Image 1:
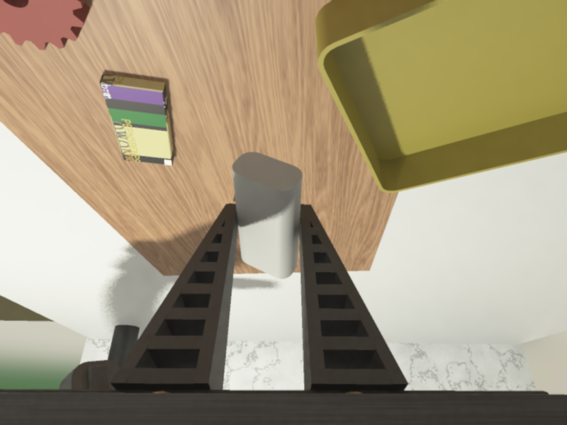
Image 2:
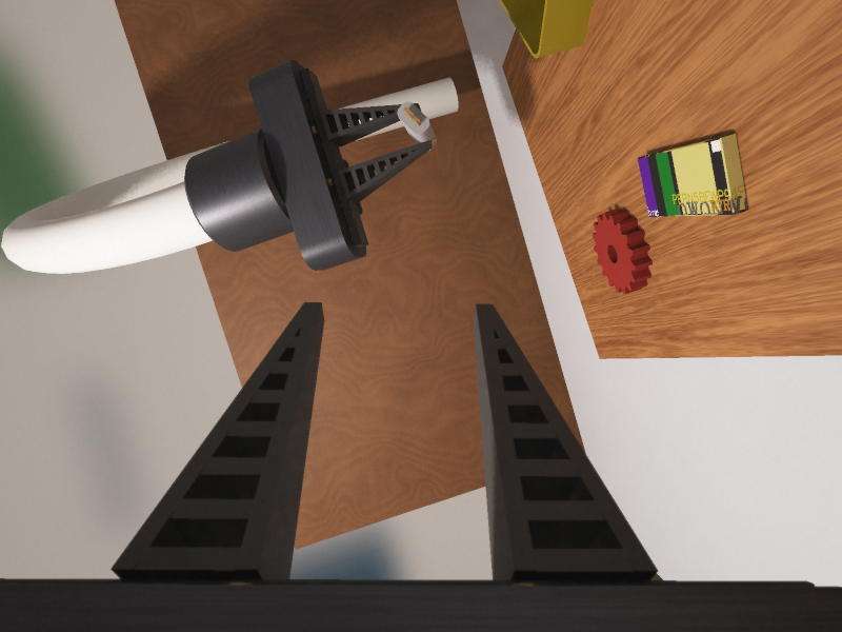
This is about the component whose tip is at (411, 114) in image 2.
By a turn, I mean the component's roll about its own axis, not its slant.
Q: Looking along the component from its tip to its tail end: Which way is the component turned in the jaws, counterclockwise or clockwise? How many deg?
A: 29 degrees counterclockwise

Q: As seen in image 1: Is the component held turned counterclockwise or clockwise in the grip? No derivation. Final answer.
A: Clockwise
